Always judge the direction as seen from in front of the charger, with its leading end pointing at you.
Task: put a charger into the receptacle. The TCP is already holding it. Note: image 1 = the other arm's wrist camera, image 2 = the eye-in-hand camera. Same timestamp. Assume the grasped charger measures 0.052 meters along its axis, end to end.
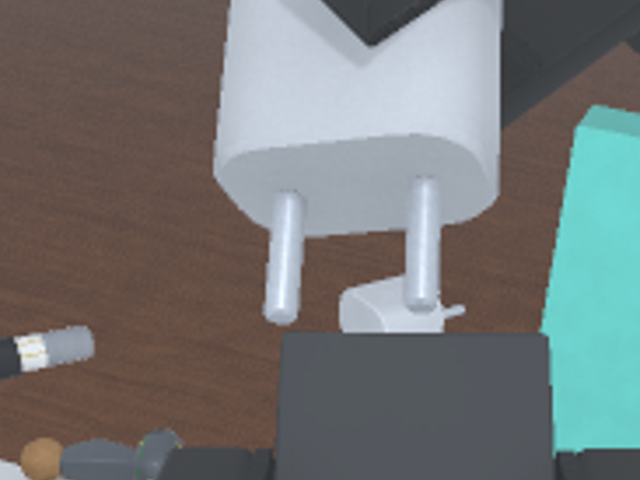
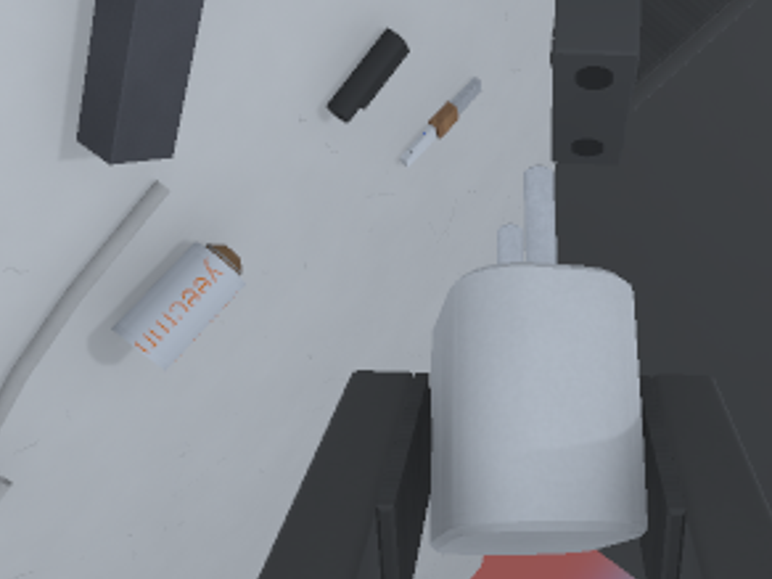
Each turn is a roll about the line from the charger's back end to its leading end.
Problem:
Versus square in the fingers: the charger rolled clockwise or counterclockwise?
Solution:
Counterclockwise
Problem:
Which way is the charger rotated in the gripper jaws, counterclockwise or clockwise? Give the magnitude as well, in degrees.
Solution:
14 degrees counterclockwise
